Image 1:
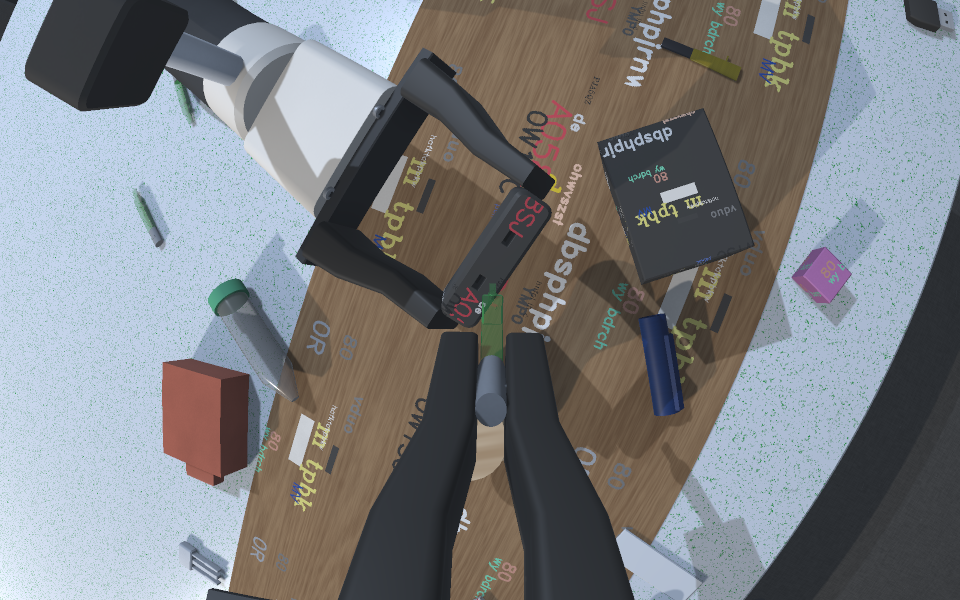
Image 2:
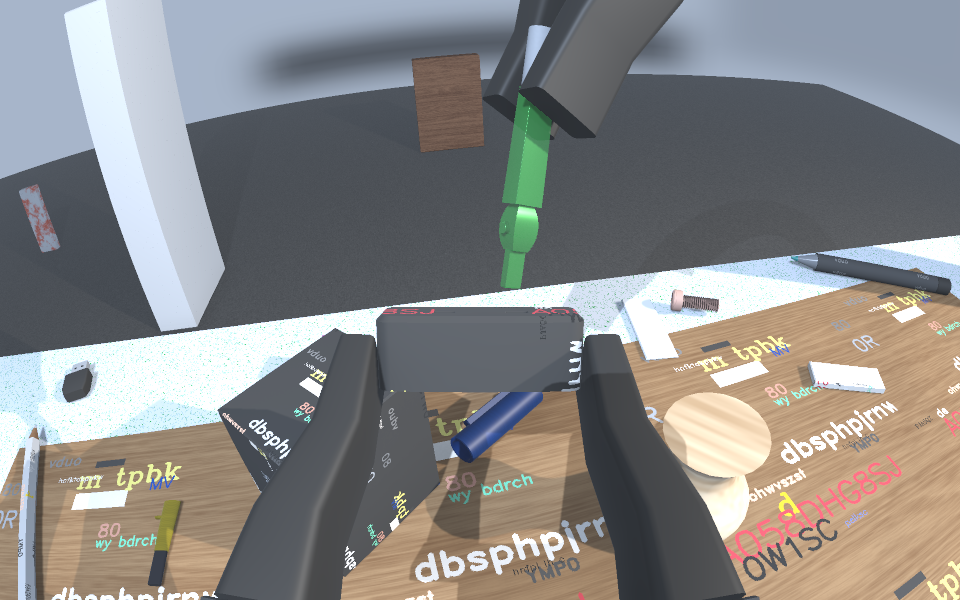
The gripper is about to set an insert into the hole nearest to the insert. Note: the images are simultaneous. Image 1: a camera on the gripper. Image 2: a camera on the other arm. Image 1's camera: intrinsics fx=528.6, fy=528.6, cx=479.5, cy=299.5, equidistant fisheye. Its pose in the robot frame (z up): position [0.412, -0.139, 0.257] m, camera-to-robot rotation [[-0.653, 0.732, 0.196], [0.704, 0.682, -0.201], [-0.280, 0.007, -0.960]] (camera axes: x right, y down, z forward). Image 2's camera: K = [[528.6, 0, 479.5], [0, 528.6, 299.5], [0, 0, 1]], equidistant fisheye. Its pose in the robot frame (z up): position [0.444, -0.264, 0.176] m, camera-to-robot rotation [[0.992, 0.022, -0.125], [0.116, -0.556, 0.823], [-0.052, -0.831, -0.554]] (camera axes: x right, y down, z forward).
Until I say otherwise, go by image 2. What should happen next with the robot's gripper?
Swing the insert's back end 8° to the left, pivoting on its leading end. Twist it 33° clockwise, as seen from its back end. Move the insert 1.4 mm to the right and 3.5 mm toward the viewer. Then guide it straight in.

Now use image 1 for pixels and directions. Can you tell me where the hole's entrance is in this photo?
(479, 282)

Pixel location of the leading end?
(492, 290)

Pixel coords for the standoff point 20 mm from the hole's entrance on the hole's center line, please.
(481, 302)

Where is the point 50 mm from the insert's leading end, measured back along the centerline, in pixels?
(491, 387)

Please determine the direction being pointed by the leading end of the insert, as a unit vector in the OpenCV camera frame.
[0.03, -0.40, 0.92]

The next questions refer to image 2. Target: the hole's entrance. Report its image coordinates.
(516, 311)

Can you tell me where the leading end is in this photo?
(510, 287)

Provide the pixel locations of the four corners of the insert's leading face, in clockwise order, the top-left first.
(500, 286), (515, 287), (520, 288), (505, 287)

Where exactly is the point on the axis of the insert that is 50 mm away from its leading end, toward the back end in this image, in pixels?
(540, 62)

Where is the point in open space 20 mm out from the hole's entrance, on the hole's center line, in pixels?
(517, 216)

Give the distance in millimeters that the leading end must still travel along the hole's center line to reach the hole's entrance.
4.7 mm

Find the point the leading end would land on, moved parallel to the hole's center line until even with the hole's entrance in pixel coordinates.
(510, 308)

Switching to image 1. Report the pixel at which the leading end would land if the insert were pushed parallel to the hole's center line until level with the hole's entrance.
(491, 285)

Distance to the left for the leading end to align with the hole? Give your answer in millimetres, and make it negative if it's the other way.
3.7

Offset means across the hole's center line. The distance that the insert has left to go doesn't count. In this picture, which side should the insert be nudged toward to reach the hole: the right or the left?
It should be nudged toward the left.
